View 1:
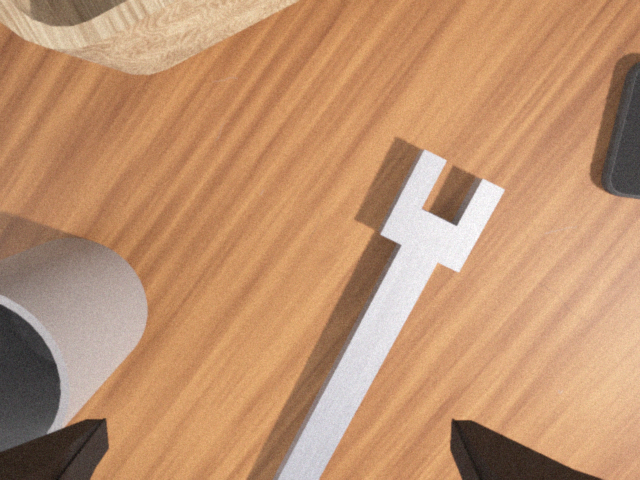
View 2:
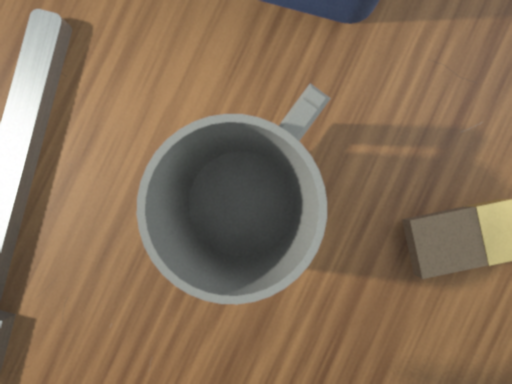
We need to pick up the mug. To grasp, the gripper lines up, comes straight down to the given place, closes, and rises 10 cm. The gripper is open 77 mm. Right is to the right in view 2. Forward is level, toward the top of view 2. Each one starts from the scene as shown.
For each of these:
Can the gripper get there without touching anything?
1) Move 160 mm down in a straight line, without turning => Yes.
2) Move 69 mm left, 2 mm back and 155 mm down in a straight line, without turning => Yes.
